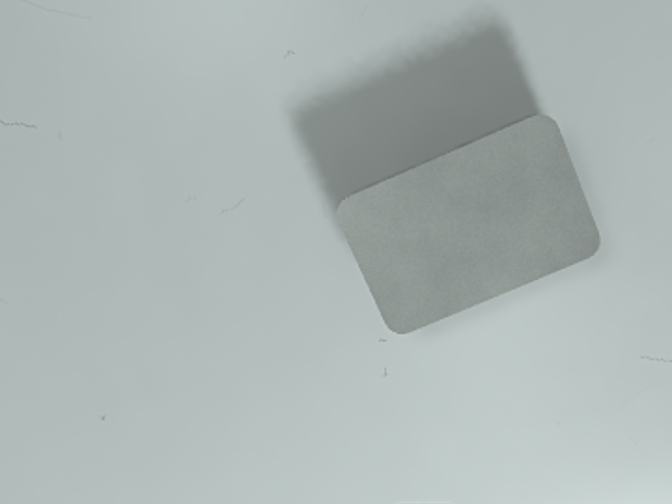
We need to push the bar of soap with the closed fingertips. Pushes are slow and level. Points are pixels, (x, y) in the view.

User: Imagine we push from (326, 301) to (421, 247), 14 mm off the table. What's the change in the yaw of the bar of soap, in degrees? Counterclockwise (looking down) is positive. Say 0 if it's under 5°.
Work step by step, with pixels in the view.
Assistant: In the view, it goes mostly right.
The center of mass is at (467, 223).
The push's line passes through the center of mass.
Pushing right, through the center of mass, slides it with almost no turn.
Answer: 0
